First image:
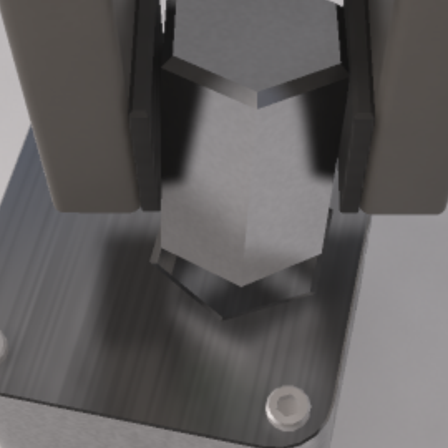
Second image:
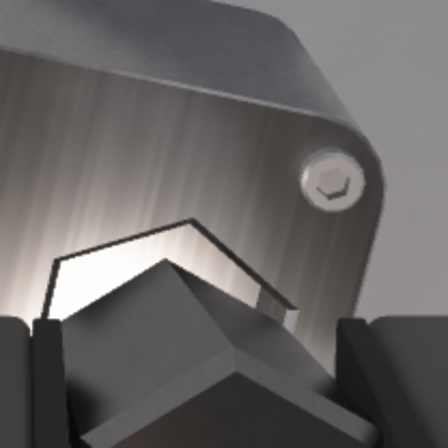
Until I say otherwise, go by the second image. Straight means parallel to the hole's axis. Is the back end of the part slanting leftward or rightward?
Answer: It slants rightward.
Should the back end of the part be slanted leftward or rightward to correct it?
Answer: It should be slanted leftward.
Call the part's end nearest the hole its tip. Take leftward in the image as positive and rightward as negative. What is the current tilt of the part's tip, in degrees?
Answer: 6°
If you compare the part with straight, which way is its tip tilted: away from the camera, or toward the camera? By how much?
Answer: Away from the camera, 10 degrees
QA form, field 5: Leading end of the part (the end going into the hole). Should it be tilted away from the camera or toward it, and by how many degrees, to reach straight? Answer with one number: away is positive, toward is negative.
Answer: -10°
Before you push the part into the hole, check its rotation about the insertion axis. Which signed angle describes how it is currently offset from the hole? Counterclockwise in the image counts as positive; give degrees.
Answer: +12°
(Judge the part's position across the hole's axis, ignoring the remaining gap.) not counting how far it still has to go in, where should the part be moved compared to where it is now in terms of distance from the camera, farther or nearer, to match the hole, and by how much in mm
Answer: nearer, 1.0 mm
